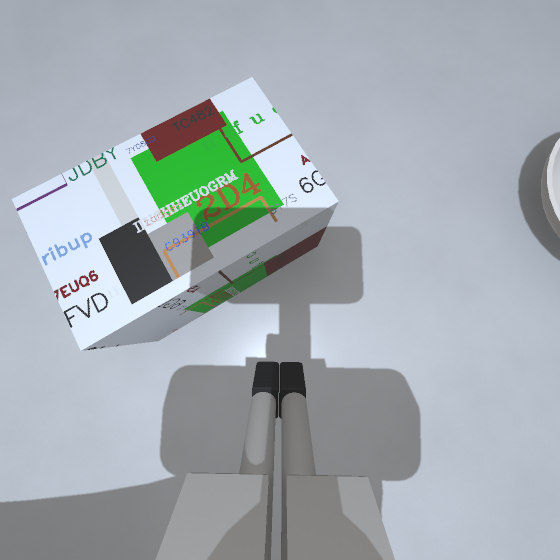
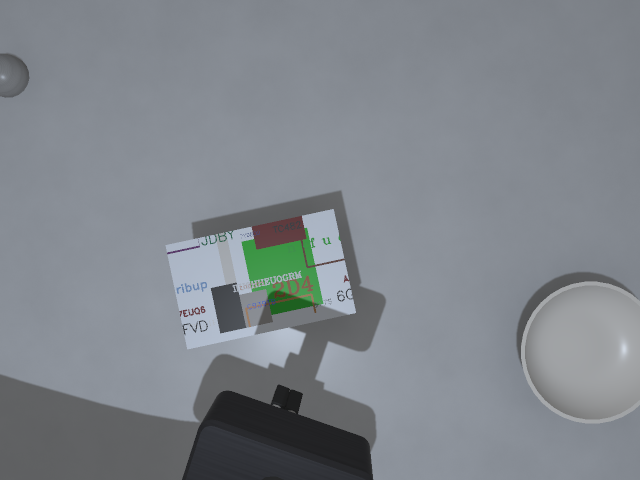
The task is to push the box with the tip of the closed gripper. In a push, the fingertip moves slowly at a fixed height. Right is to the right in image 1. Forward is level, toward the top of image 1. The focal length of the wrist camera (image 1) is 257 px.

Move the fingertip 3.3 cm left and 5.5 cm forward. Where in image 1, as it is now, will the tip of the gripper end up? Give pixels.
[205, 244]

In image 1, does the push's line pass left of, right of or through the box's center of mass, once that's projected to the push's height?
Through it

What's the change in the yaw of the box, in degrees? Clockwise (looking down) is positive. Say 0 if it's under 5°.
0
